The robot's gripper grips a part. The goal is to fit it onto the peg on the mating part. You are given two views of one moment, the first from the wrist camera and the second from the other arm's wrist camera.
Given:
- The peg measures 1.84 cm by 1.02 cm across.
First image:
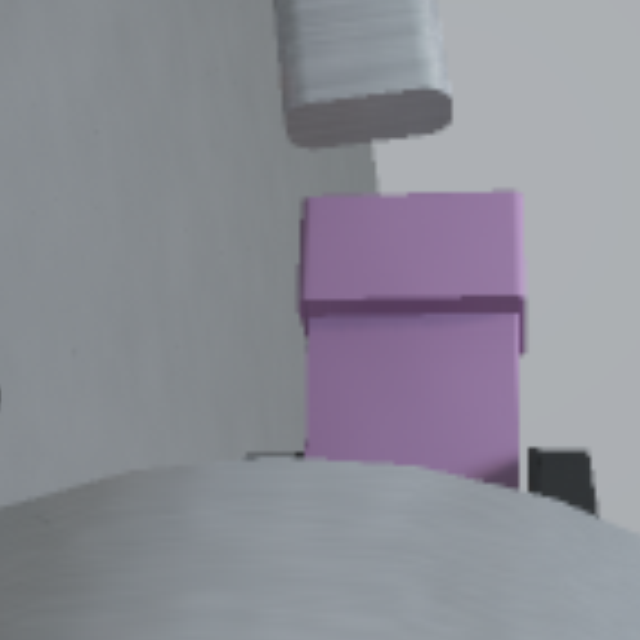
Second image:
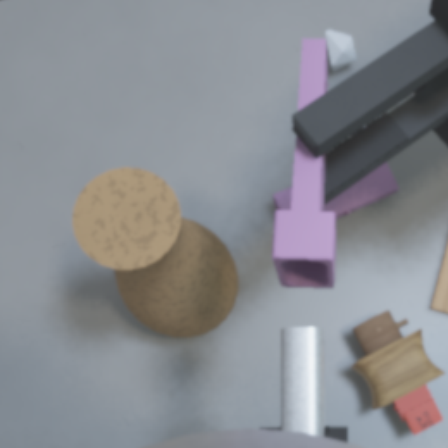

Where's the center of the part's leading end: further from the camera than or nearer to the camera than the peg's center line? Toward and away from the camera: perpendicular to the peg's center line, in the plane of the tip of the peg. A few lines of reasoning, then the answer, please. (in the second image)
The second image: leading end at (305, 274), peg at (303, 332)
The first image: leading end at (416, 226), peg at (369, 119)
Let g be the gap along the axis, d the offset away from the second image's camera, and s the offset to the right in the second image
s ≈ 0.5 mm
In the second image it looks 14.5 mm out along the axis: 0.99 g - 0.12 d = 14.5
In the first image it looks 3.6 mm across the axis (right is positive): -1.0 d - 0.1 s = 3.6
Solving: g = 14.2 mm, d = -3.6 mm
=> Nearer
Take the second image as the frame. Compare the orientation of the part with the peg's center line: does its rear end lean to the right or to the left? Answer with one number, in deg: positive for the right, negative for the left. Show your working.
Leading end at (305, 274)
50 mm back along its center line: (314, 99)
If it were straight, that would be at (304, 86)
The difference has a component of 10.0 px to the right
At about 3.76 px/mm, that's 10.0 / 3.76 = 2.7 mm
Its rear end leans asin(2.7 / 50) = 3° that way, so its leading end points to the left
=> 3
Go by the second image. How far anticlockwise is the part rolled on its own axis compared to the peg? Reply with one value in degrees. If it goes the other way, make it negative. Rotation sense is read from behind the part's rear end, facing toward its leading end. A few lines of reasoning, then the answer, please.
Across its leading end, its midline runs from (276, 273) to (333, 275)
Matched to the peg, that would run from (276, 273) to (333, 275)
So it's rolled about 0°
=> 0
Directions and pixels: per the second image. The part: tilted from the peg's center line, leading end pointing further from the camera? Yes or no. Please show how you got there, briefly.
Leading end at (305, 274)
50 mm back along its center line: (314, 99)
If it were straight, that would be at (304, 86)
The difference has a component of 11.1 px further from the camera
At about 1.91 px/mm, that's 11.1 / 1.91 = 5.8 mm
Its rear end leans asin(5.8 / 50) = 7° that way, so its leading end points nearer to the camera
=> No
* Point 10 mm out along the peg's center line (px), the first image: (378, 199)
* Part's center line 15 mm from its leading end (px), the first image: (414, 356)
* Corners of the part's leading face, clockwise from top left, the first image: (300, 194), (522, 189), (524, 255), (317, 260)
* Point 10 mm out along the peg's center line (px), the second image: (303, 293)
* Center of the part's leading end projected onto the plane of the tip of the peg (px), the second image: (305, 330)
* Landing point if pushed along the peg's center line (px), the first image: (401, 111)
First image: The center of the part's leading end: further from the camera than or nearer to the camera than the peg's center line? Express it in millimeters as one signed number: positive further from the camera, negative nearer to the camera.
-0.8
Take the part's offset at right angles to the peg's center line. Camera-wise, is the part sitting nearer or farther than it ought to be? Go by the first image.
nearer
